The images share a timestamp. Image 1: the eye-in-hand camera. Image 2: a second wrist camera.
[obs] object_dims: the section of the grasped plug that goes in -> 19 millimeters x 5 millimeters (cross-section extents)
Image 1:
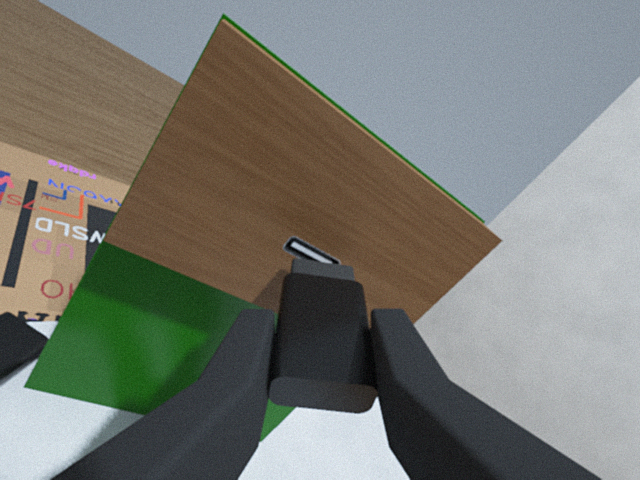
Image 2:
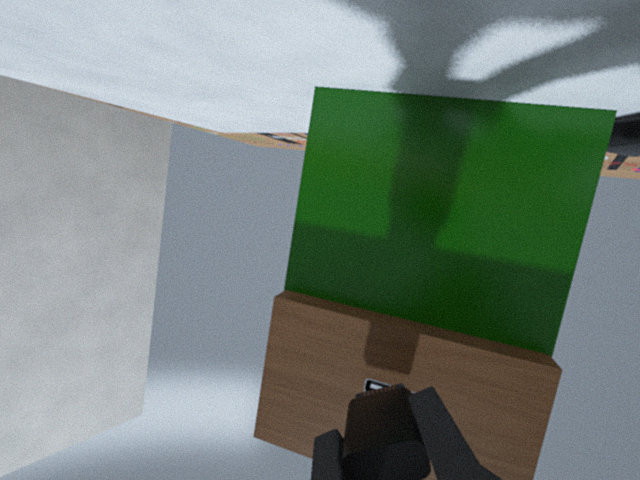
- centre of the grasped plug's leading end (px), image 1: (322,268)
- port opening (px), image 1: (312,255)
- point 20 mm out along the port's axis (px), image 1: (323,297)
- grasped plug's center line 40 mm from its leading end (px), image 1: (322,381)
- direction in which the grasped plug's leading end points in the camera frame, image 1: [0.00, -0.54, 0.84]
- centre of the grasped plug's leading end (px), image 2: (380,394)
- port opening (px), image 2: (389,392)
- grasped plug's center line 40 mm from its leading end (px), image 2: (385,458)
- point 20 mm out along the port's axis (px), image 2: (384,421)
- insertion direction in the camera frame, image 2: [0.29, -0.08, 0.95]
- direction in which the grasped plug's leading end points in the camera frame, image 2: [0.14, 0.00, 0.99]
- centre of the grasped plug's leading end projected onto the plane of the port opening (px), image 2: (382,389)
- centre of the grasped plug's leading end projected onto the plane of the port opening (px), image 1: (319,260)

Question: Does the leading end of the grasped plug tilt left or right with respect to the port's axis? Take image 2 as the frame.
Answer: left

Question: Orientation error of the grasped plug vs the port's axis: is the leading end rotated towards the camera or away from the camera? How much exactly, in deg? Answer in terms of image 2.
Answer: away, 7°

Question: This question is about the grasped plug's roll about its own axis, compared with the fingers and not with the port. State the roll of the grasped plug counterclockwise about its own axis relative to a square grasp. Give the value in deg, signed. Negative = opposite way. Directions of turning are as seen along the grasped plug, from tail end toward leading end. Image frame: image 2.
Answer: -11

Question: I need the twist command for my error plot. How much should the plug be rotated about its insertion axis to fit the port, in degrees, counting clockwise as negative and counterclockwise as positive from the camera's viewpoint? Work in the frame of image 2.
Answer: -27°

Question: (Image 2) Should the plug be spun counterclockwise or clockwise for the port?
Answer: Clockwise

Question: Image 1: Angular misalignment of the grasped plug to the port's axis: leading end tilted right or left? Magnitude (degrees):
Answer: right, 10°

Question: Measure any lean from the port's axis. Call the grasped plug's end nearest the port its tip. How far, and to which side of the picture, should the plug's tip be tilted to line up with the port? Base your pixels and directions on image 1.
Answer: 10° to the left

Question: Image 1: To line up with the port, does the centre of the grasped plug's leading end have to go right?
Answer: no

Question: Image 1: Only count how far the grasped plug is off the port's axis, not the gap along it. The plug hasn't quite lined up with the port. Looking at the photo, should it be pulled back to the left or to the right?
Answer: It should be pulled back to the left.
